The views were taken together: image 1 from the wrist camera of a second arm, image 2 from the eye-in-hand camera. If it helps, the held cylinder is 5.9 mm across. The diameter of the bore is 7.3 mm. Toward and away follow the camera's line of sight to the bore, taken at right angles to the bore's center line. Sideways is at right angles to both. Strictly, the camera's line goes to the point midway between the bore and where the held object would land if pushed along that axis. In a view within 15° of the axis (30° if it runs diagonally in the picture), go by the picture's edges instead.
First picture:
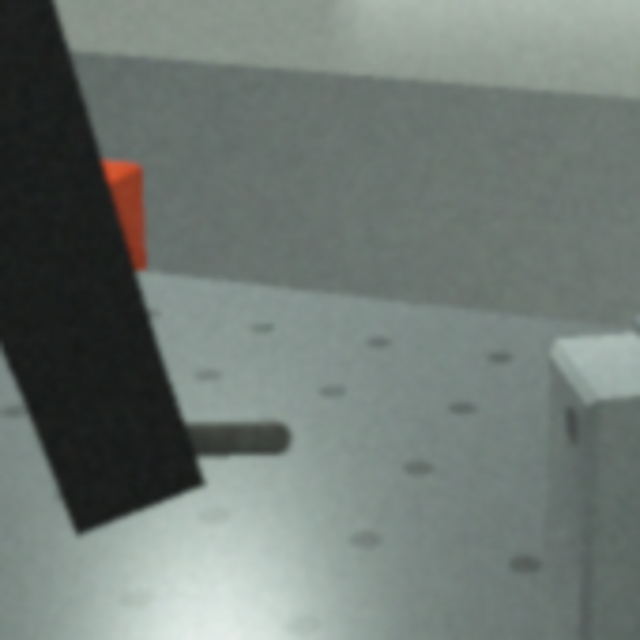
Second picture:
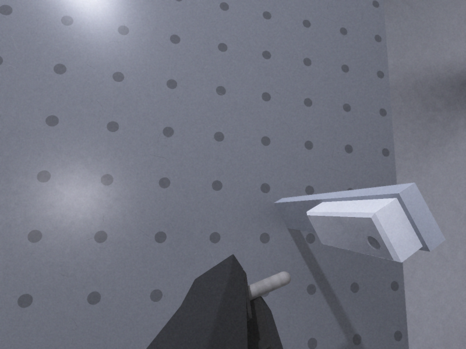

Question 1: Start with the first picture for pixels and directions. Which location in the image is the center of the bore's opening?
(571, 428)
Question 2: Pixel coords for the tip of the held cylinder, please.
(291, 437)
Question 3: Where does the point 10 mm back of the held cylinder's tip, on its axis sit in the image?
(232, 438)
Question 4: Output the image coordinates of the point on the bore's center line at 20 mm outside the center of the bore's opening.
(458, 439)
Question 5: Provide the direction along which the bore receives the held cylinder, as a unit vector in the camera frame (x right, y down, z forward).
[0.96, -0.05, 0.26]
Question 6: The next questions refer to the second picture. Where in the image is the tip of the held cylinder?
(289, 275)
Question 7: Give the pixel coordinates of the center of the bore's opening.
(373, 243)
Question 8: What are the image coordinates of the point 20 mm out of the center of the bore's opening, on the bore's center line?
(344, 263)
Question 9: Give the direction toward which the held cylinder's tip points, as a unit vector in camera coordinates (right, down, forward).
[0.93, -0.27, 0.24]
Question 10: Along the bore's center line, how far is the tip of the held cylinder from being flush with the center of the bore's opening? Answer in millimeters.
47.0 mm
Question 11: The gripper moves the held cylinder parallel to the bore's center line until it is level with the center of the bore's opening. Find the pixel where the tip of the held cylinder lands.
(362, 226)
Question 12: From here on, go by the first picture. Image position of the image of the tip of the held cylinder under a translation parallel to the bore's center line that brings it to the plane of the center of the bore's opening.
(556, 413)
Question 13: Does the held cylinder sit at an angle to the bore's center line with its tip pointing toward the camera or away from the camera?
Toward
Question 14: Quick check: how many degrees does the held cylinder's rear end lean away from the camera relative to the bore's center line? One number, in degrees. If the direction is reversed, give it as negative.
9.5
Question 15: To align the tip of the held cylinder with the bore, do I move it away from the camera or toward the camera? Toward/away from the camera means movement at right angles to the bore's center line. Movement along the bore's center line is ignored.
Toward
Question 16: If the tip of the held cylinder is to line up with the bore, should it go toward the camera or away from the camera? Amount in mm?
Toward, 8.9 mm
